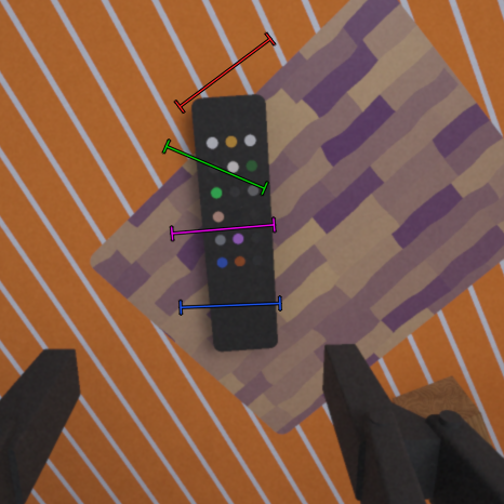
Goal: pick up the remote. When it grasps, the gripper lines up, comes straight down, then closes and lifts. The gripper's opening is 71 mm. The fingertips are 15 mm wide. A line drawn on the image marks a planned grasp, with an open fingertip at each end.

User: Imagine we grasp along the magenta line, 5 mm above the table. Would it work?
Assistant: Yes.
